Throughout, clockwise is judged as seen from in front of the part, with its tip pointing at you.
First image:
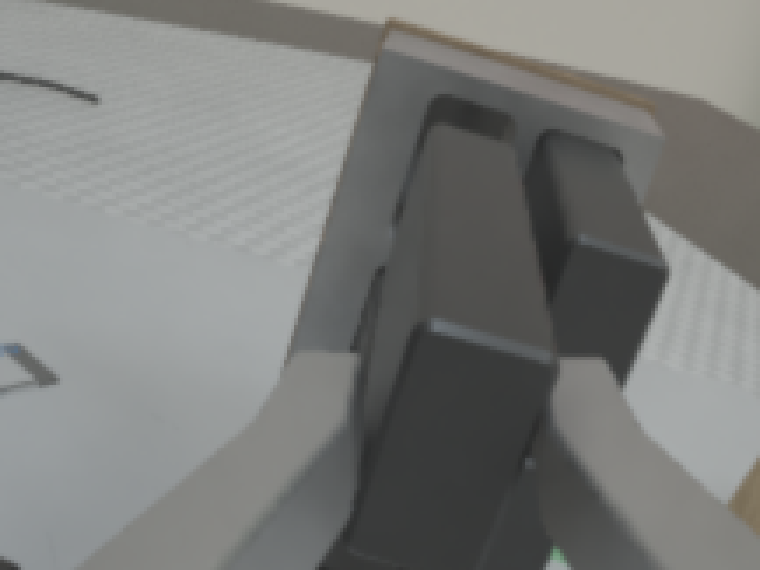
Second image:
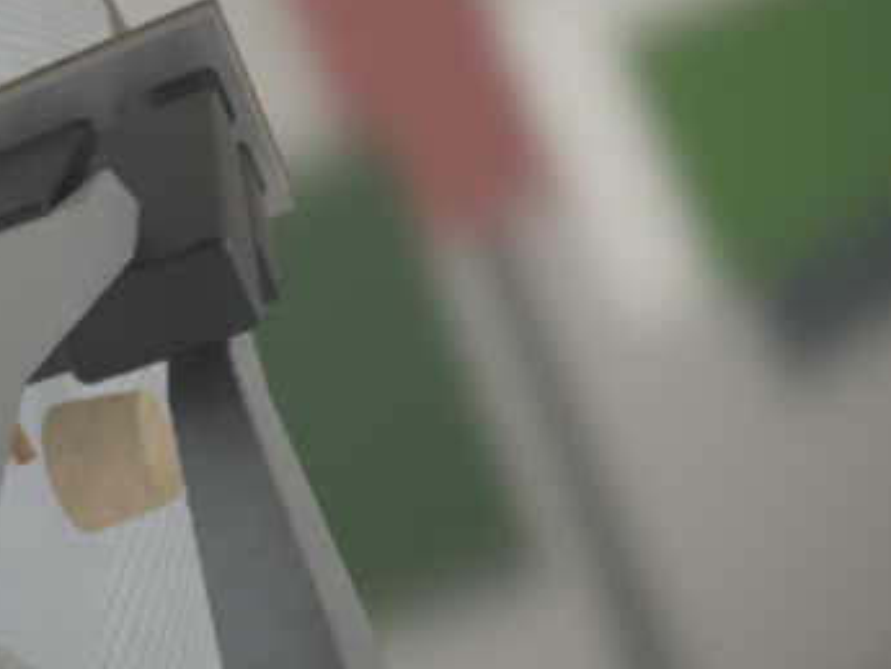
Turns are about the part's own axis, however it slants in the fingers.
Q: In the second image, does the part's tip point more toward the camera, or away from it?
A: Away
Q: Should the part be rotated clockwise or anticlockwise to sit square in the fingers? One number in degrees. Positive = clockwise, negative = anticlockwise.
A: 16
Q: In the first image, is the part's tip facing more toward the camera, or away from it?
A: Away
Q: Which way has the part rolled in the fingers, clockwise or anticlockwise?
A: Anticlockwise
